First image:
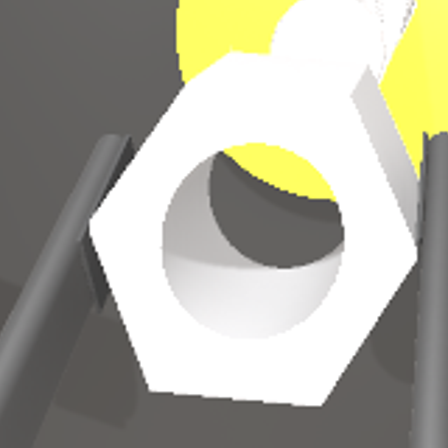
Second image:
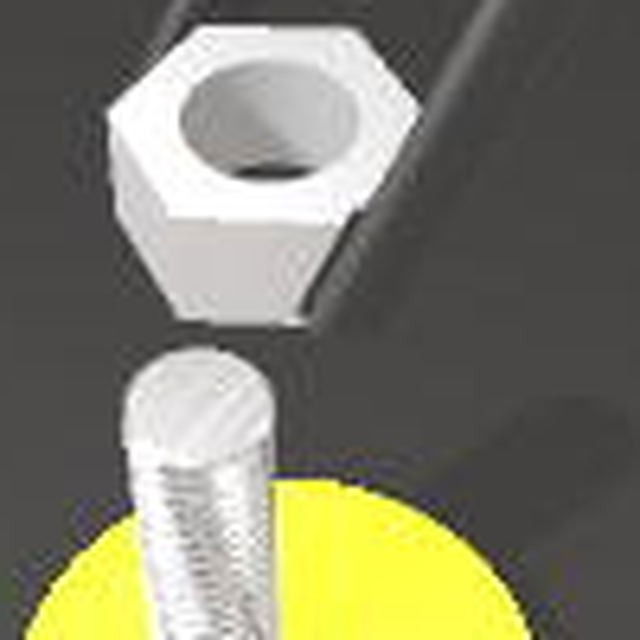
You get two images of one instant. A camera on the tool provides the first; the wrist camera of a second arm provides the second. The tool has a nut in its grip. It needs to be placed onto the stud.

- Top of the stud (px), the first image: [327, 52]
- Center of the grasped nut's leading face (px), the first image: [286, 184]
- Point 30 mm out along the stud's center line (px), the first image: [294, 90]
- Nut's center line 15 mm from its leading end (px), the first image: [262, 223]
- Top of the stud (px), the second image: [198, 403]
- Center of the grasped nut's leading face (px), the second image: [271, 223]
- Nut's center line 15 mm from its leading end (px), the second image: [270, 147]
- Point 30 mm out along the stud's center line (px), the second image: [189, 272]
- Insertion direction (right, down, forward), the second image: [-0.01, 0.80, 0.60]
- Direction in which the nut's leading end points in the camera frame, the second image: [-0.01, 0.80, 0.60]
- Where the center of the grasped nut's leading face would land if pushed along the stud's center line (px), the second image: [273, 369]
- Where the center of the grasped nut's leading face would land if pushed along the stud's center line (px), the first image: [324, 124]
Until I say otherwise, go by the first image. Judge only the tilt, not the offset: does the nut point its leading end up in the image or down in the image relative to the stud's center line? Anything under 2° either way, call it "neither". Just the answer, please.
neither
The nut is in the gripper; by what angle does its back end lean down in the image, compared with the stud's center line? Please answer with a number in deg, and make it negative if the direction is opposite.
+0.3
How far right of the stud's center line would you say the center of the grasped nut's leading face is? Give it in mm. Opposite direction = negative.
-0.2
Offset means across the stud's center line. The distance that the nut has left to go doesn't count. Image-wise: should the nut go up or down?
Up
